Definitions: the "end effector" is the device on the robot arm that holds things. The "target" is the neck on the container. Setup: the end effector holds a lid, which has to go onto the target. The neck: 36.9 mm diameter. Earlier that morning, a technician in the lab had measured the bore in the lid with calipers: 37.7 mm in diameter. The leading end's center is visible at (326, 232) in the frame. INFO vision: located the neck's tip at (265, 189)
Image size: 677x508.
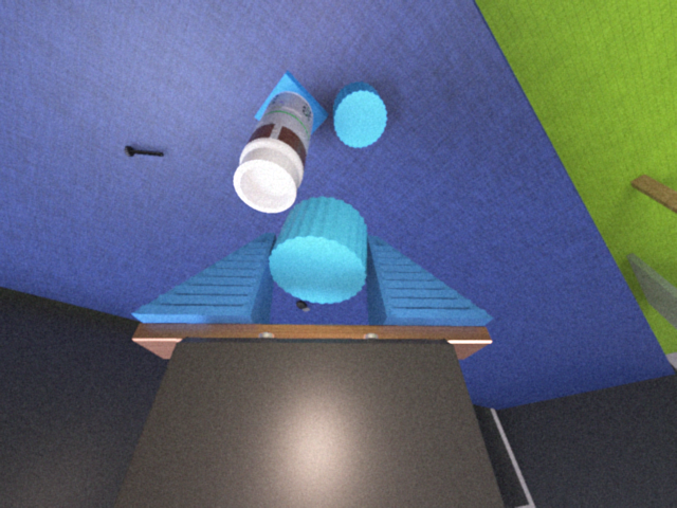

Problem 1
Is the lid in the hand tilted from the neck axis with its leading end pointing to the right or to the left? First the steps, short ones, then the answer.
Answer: Leading end at (326, 232)
20 mm back along its center line: (319, 259)
If it were straight, that would be at (324, 263)
The difference has a component of 5.2 px to the left
At about 2.14 px/mm, that's 5.2 / 2.14 = 2.4 mm
Its back end leans asin(2.4 / 20) = 7° that way, so its leading end points to the right
=> Right
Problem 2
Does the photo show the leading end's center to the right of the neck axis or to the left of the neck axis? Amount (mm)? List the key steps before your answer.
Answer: Leading end at (326, 232), neck at (265, 189)
Gap along the axis ≈ 33.5 mm
Pushed straight on, it lands at (328, 193)
Its miss has a component of 62.7 px to the right
Scale that way ≈ 1.69 px/mm
Offset = 62.7 / 1.69 = 37.1 mm
=> Right, 37.1 mm
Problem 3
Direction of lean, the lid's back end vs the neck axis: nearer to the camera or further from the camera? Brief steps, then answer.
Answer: Leading end at (326, 232)
20 mm back along its center line: (319, 259)
If it were straight, that would be at (324, 263)
The difference has a component of 2.2 px nearer to the camera
At about 1.38 px/mm, that's 2.2 / 1.38 = 1.6 mm
Its back end leans asin(1.6 / 20) = 5° that way, so its leading end points further from the camera
=> Nearer
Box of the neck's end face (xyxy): [235, 162, 294, 212]
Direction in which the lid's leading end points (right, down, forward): [0.12, -0.68, 0.73]
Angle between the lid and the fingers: 11°
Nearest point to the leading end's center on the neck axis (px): (251, 228)
